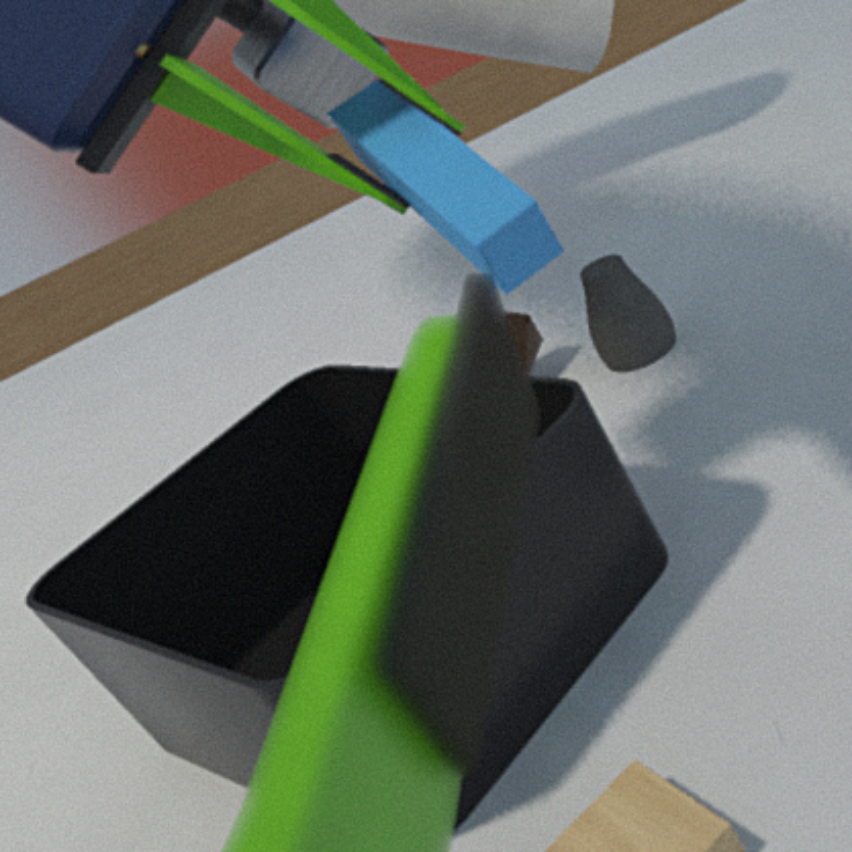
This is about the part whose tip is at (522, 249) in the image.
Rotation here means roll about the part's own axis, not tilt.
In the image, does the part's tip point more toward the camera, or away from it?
Toward
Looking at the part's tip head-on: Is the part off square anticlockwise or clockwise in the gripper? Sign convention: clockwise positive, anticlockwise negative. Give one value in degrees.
22
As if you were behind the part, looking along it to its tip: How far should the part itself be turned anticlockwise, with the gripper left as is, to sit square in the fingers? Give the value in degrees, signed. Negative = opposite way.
-22
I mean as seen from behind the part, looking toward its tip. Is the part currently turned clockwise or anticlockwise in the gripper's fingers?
Anticlockwise
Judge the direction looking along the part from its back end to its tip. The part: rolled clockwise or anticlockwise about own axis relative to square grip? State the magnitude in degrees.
22° anticlockwise
